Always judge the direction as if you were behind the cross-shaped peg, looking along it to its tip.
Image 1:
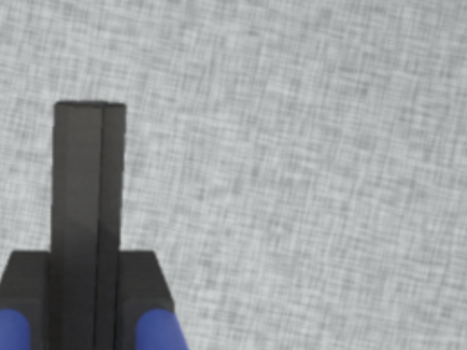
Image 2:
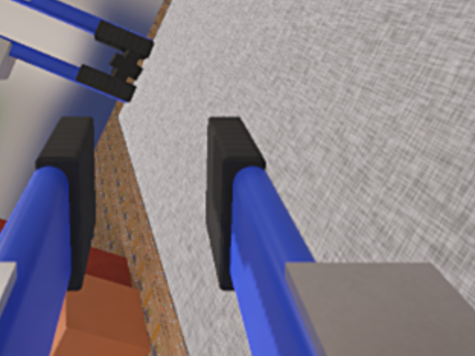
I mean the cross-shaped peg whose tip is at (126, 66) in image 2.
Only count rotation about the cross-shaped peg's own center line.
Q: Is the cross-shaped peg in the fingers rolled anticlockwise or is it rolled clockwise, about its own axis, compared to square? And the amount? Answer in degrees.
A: 9.4° anticlockwise
